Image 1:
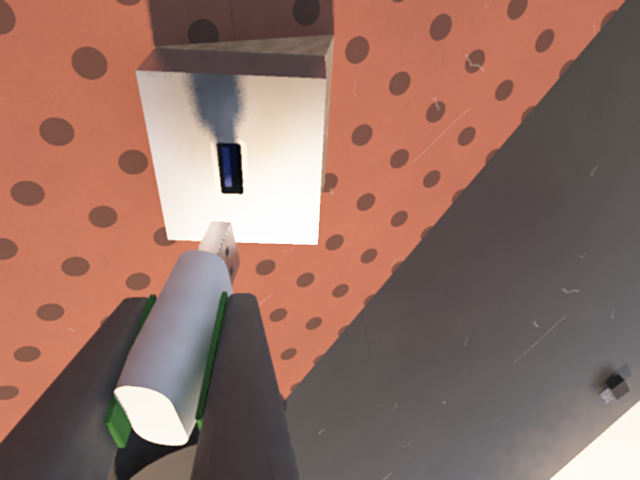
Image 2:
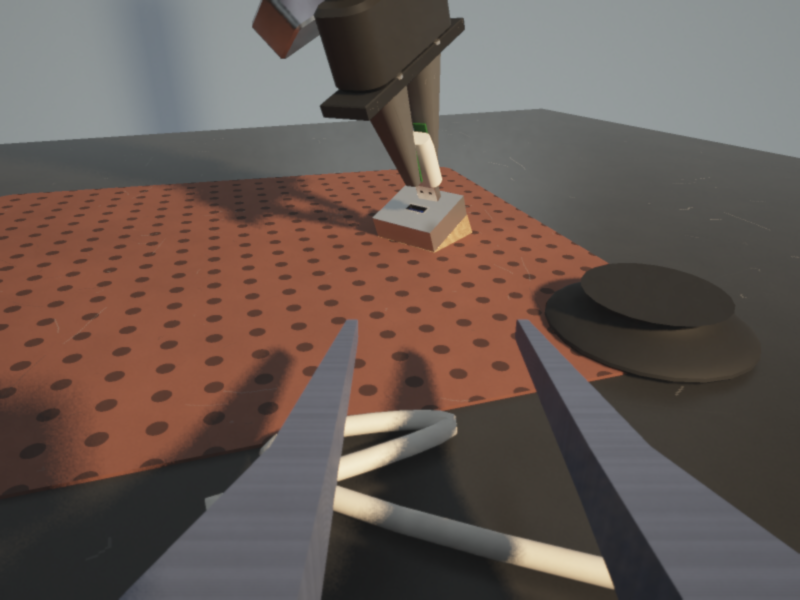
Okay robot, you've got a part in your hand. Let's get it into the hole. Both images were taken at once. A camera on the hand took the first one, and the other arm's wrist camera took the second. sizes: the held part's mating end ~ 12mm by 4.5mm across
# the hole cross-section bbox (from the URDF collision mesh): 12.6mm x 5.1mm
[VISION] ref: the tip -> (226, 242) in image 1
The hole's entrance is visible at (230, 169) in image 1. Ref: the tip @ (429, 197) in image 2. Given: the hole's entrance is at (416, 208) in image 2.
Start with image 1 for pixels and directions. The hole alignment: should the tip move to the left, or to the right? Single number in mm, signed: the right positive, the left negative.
-2.7

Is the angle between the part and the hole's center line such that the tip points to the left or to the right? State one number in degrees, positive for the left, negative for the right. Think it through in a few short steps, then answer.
Tip at (226, 242)
30 mm back along its center line: (176, 362)
If it were straight, that would be at (200, 358)
The difference has a component of 23.1 px to the left
At about 6.24 px/mm, that's 23.1 / 6.24 = 3.7 mm
Its rear end leans asin(3.7 / 30) = 7° that way, so its tip points to the right
Answer: -7

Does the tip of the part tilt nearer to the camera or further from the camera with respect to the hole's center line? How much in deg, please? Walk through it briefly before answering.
Tip at (226, 242)
30 mm back along its center line: (176, 362)
If it were straight, that would be at (200, 358)
The difference has a component of 9.9 px further from the camera
At about 3.73 px/mm, that's 9.9 / 3.73 = 2.7 mm
Its rear end leans asin(2.7 / 30) = 5° that way, so its tip points nearer to the camera
Answer: Nearer, 5°

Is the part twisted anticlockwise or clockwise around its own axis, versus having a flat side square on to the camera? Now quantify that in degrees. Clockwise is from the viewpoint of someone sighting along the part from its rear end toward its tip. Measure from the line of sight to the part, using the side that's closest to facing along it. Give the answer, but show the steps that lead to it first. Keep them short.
Across its tip, its midline runs from (216, 241) to (236, 242)
Square to the camera, that would run from (216, 238) to (236, 246)
So it's rolled about 26° anticlockwise
Answer: Anticlockwise, 26°

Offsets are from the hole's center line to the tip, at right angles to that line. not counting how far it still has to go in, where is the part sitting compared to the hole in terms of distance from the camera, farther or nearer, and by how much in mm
farther, 11.3 mm

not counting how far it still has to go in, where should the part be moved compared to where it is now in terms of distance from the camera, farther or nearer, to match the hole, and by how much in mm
nearer, 11.3 mm
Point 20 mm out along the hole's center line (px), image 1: (215, 225)
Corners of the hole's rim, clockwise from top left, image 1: (215, 142), (241, 143), (244, 194), (220, 194)
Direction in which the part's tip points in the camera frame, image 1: [0.13, -0.66, 0.74]
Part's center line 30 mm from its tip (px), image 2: (417, 153)
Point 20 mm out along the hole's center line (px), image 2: (409, 178)
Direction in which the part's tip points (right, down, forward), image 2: [0.25, 0.58, 0.78]
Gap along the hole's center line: 10.4 mm
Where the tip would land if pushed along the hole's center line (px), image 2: (433, 212)
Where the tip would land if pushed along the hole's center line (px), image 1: (232, 213)

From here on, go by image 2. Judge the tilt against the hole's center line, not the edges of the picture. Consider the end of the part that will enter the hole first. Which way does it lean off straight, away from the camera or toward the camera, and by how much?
Away from the camera, 8°

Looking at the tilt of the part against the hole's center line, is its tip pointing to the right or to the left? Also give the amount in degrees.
Right, 3°

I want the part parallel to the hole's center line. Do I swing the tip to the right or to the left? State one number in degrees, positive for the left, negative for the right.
3
